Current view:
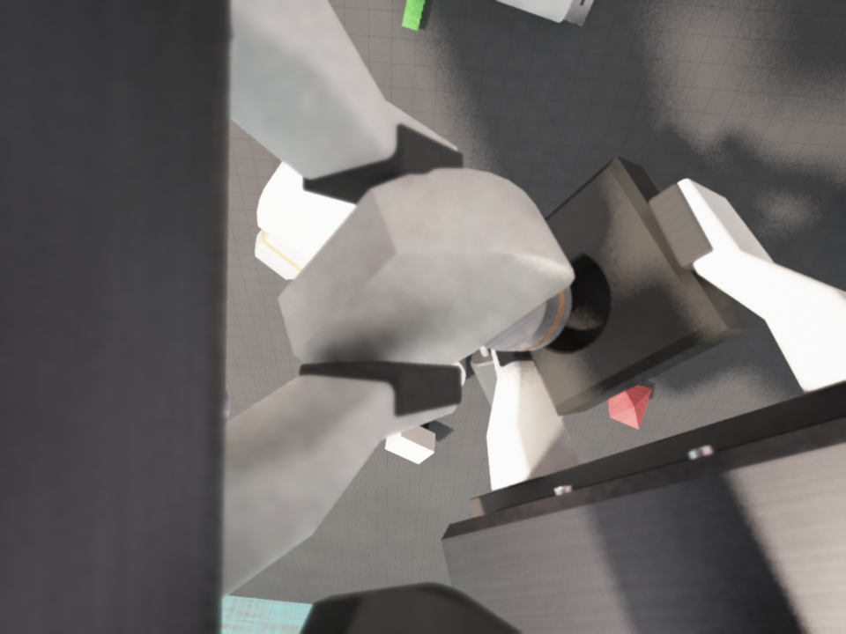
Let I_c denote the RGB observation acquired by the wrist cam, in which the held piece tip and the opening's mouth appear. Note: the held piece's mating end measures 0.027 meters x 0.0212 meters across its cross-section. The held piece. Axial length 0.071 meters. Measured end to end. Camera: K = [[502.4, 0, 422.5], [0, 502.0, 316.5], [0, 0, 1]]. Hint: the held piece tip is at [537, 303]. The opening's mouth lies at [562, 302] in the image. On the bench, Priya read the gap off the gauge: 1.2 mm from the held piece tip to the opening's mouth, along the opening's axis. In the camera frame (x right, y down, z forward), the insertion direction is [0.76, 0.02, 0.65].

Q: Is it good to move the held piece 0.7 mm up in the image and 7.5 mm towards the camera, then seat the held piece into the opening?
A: Not yet. Swing the held piece's rear end 6 degrees away from the camera, pivoting on its tip. Then make that move, and slide it straight in.
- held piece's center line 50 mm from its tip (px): [412, 288]
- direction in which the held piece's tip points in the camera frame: [0.69, 0.04, 0.72]
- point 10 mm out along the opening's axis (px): [540, 300]
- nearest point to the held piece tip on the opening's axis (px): [560, 301]
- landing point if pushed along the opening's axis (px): [540, 303]
